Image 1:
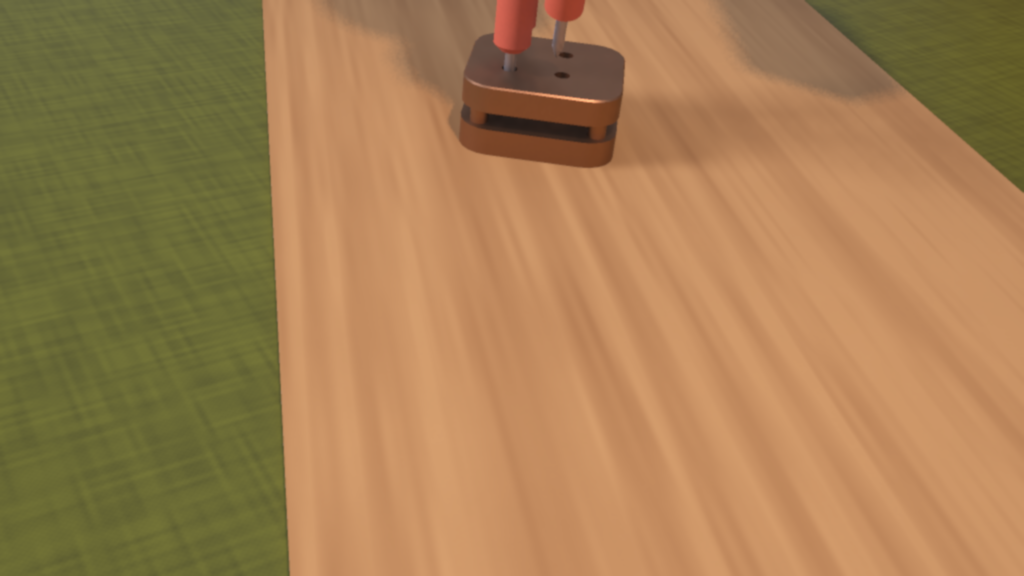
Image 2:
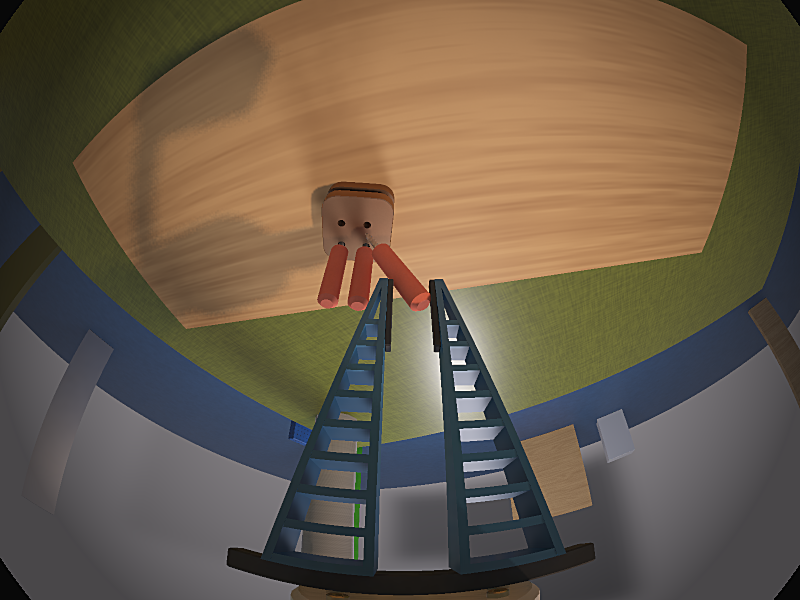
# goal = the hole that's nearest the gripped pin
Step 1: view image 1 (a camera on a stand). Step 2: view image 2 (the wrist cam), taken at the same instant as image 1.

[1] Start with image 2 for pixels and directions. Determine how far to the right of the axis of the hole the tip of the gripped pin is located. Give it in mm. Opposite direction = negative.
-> 0.0

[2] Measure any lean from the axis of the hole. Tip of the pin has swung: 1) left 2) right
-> 1

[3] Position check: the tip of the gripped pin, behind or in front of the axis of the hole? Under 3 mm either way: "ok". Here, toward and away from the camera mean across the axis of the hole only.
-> ok
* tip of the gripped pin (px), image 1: (556, 57)
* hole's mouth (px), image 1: (562, 75)
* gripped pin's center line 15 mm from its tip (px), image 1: (562, 18)
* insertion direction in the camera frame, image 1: [-0.09, 0.82, 0.56]
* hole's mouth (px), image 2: (367, 225)
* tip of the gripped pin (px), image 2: (365, 233)
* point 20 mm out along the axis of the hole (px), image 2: (363, 245)
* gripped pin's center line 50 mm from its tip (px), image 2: (411, 290)
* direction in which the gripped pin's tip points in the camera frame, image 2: [-0.47, -0.63, 0.62]
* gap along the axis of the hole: 4.8 mm
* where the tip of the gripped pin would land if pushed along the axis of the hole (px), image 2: (366, 228)
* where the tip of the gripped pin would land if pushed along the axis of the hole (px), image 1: (553, 73)
